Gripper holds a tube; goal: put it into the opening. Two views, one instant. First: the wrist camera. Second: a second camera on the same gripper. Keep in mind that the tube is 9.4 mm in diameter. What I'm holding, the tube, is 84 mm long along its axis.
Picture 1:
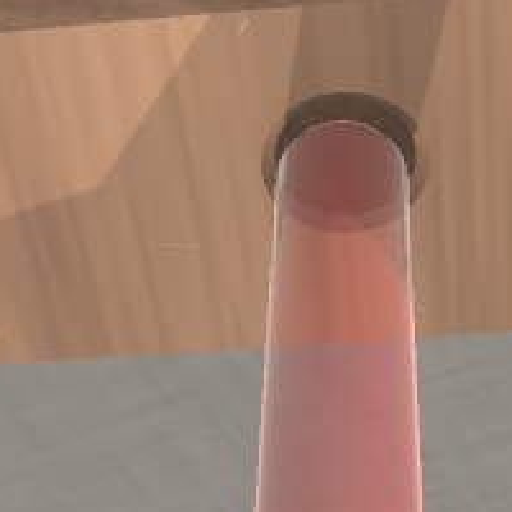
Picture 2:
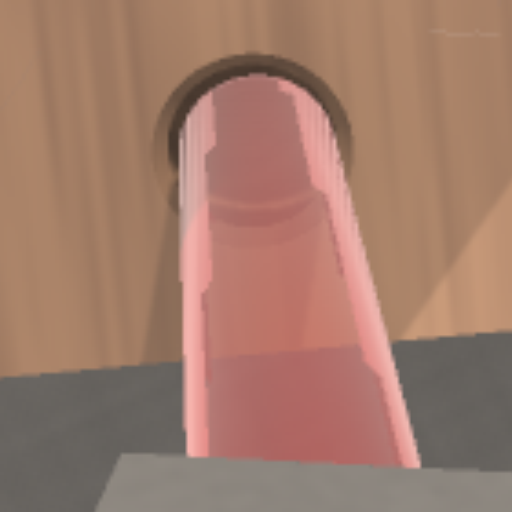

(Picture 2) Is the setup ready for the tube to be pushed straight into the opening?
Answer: Yes. It's lined up and straight, so push it straight in.
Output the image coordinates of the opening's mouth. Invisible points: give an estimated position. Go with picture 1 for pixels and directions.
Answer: (345, 165)
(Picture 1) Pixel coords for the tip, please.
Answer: (342, 170)
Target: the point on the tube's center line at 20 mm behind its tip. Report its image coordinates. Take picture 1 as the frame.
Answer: (340, 355)
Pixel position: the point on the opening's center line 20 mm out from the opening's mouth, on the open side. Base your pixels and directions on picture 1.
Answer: (344, 348)
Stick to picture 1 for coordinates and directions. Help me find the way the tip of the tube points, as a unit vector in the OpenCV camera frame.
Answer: [0.04, -0.70, 0.71]
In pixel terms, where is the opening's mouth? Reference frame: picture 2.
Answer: (252, 151)
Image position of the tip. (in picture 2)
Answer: (256, 146)
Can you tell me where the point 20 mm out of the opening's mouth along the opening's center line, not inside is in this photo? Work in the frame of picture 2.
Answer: (269, 277)
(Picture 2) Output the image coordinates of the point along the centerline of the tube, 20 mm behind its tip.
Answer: (274, 270)
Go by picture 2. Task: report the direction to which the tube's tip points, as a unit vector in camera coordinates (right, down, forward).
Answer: [0.01, -0.14, 0.99]
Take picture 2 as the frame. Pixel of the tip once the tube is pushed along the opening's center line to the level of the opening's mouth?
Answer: (256, 145)
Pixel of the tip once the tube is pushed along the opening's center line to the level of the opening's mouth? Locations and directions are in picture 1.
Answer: (342, 169)
